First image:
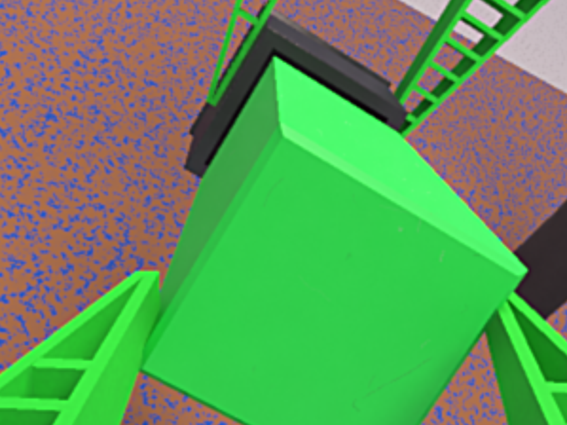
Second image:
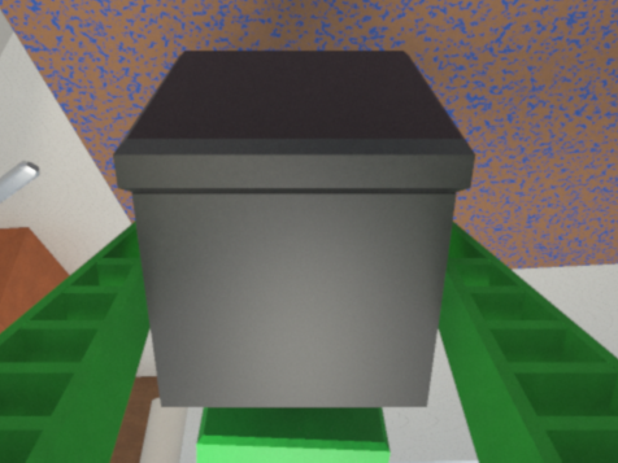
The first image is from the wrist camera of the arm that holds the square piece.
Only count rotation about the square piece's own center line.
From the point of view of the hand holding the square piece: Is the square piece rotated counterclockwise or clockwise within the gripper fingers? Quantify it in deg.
clockwise, 29 degrees

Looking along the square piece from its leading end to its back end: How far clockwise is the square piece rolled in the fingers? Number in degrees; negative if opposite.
-29

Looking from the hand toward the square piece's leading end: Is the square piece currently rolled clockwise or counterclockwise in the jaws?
clockwise
